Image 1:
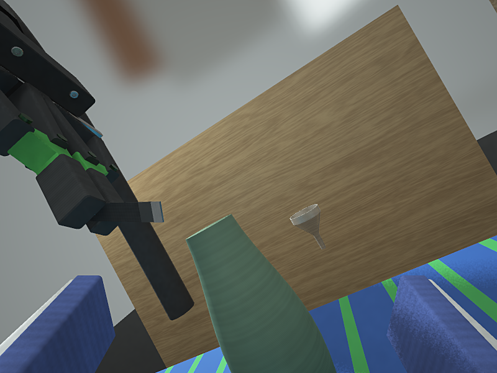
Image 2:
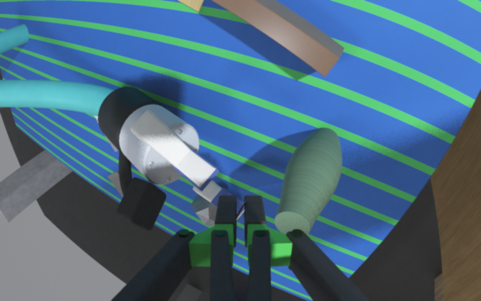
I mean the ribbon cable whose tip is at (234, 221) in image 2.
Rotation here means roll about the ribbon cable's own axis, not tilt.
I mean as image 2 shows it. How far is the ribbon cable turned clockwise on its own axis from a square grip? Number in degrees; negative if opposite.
31
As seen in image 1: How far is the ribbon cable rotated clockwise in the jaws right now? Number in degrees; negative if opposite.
-31
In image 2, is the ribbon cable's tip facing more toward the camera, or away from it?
Away
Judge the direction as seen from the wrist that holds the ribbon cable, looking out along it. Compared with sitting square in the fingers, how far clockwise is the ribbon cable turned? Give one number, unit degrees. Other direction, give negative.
31
